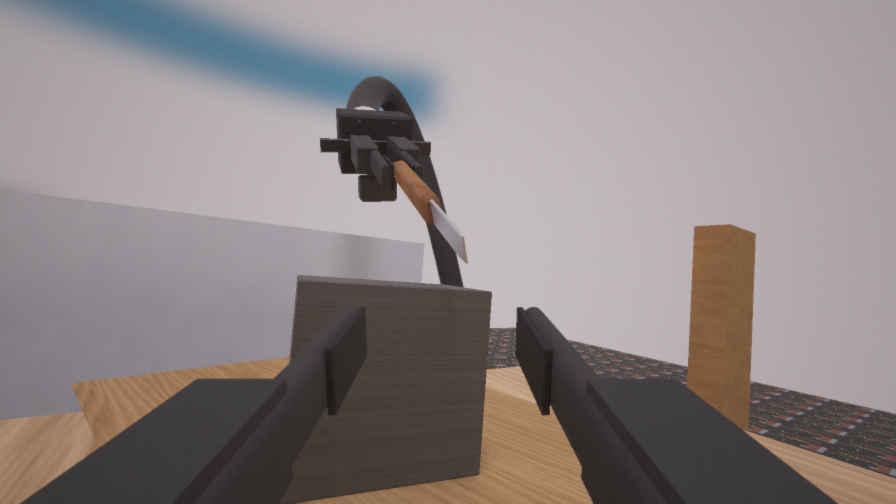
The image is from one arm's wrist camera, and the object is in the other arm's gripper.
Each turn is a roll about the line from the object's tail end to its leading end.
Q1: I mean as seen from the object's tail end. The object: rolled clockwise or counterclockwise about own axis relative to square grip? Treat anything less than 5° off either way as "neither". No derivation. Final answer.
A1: clockwise
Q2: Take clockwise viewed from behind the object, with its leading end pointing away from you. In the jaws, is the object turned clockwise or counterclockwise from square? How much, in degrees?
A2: clockwise, 15°
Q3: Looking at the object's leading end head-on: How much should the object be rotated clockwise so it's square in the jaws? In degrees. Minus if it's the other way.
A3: 15
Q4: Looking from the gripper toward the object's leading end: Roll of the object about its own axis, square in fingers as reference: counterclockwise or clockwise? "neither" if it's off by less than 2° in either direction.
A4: clockwise
